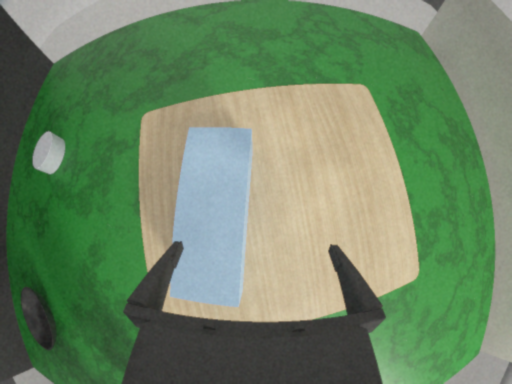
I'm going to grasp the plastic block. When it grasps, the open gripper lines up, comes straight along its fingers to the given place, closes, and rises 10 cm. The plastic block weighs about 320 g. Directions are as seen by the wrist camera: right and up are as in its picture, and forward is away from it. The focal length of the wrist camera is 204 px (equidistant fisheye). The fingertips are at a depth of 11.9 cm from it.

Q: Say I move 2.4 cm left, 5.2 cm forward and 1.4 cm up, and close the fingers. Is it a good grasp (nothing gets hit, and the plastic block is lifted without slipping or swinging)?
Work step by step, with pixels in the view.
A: Open fingertips: [177, 213] and [280, 217]
Their height above the table: 2.4 cm
Way in: clear.
The fingers overlap it by 3.3 cm from their tips.
Width at the pads: 5.3 cm
Once gripped, the pads press on it head-on.
Weight: about 320 g
Center of mass: [214, 214]
The pads can hold that.
Answer: Yes.
